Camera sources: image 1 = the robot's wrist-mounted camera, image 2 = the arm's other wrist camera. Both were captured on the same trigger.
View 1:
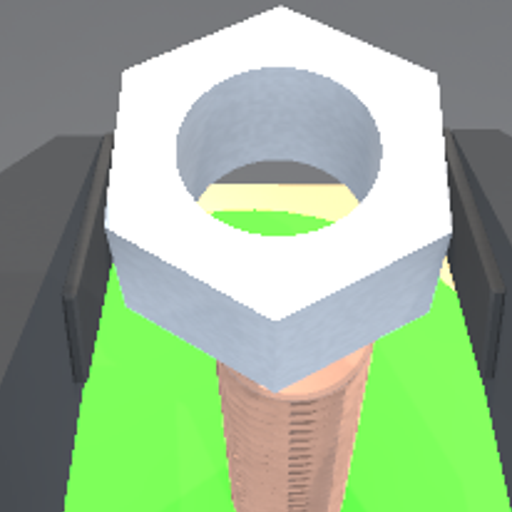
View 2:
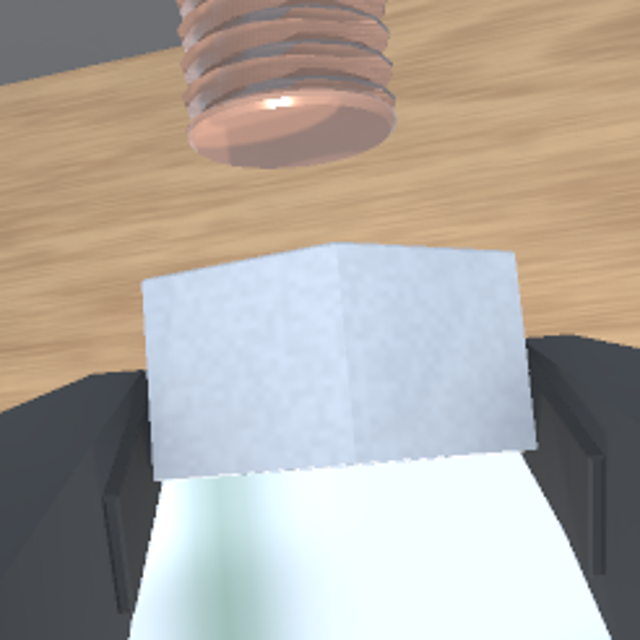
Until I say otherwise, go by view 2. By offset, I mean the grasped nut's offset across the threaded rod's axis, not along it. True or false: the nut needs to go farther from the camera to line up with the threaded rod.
False
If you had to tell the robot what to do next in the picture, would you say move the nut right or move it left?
I'd say move it left.
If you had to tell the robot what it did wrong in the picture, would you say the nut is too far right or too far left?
I'd say it's too far right.
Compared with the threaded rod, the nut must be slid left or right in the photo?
Left
